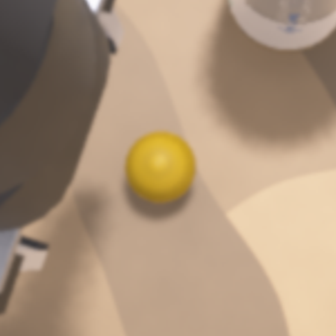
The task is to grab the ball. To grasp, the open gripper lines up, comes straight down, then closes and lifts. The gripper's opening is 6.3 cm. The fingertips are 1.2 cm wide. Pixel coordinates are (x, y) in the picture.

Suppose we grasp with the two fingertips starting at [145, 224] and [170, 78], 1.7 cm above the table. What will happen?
It's held firmly, and lifts cleanly.
